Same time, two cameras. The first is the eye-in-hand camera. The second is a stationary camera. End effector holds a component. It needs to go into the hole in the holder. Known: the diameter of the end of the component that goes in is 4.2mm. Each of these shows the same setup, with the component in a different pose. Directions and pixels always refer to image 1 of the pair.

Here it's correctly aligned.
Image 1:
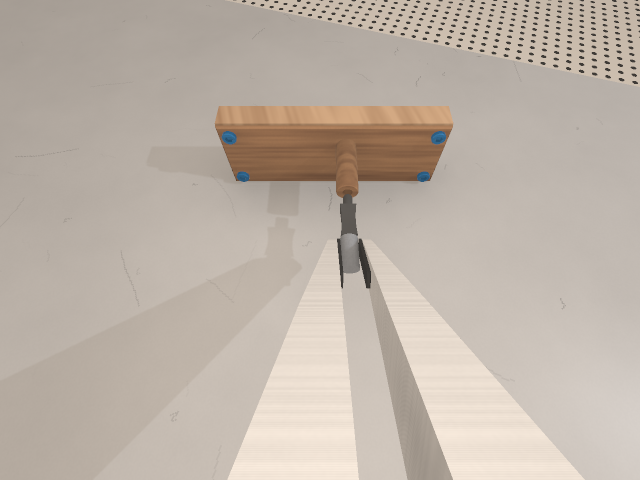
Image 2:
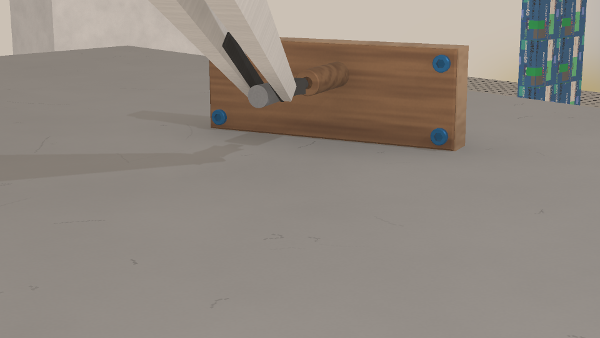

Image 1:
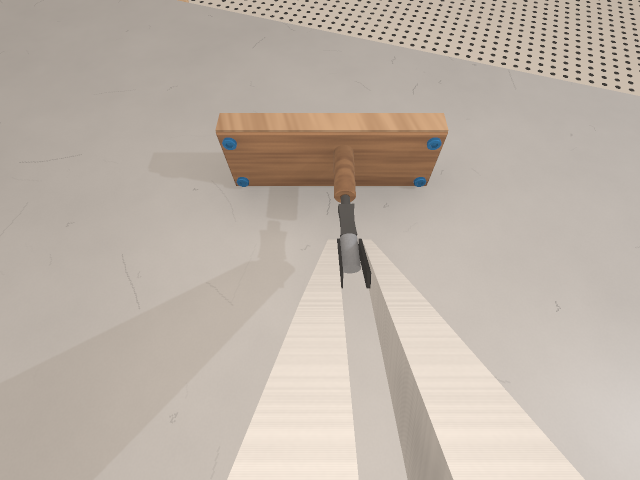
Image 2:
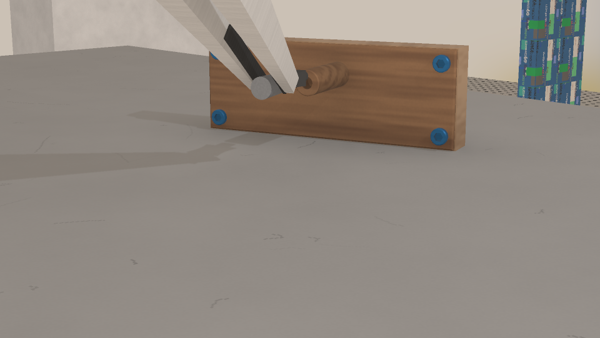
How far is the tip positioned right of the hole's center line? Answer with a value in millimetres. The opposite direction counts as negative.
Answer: 0

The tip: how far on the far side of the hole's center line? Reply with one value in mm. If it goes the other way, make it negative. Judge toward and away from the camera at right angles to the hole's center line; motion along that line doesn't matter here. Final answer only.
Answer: -3

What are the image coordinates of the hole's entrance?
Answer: (345, 197)

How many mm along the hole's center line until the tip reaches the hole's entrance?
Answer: 2 mm
